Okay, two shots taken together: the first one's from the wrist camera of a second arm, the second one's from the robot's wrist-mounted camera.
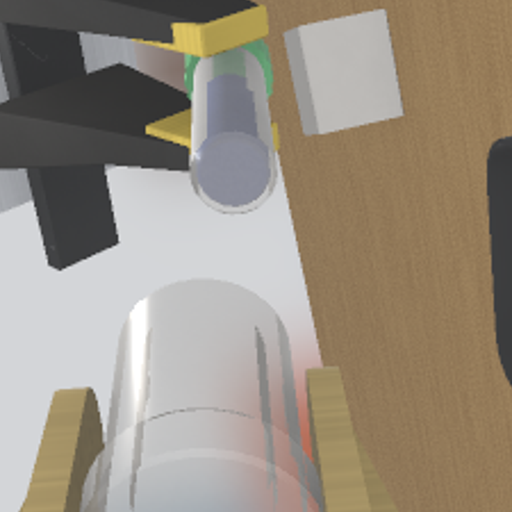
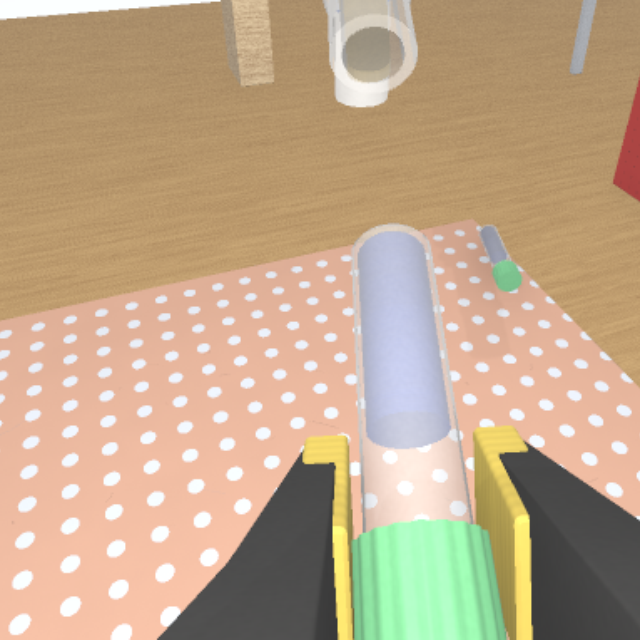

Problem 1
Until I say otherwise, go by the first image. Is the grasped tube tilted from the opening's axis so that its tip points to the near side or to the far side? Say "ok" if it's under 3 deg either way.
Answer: ok
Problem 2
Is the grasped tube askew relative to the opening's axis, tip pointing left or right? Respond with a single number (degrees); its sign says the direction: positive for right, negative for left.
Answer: 0
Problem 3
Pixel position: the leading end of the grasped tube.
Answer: (233, 176)
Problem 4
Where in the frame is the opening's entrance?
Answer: (204, 356)
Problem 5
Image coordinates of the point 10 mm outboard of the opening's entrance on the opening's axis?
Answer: (204, 316)
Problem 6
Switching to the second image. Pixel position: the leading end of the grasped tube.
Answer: (390, 248)
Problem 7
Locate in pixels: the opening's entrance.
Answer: (373, 55)
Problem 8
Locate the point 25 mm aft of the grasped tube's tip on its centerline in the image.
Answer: (402, 368)
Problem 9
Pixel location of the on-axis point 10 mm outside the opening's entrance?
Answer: (375, 79)
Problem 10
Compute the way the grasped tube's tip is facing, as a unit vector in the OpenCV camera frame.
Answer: [-0.05, -0.74, 0.67]
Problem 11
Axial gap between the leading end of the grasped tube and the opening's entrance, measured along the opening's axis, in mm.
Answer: 57.0 mm
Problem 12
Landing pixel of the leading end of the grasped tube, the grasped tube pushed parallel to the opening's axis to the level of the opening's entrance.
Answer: (373, 72)
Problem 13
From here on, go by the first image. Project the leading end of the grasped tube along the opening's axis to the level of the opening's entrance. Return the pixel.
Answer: (242, 351)
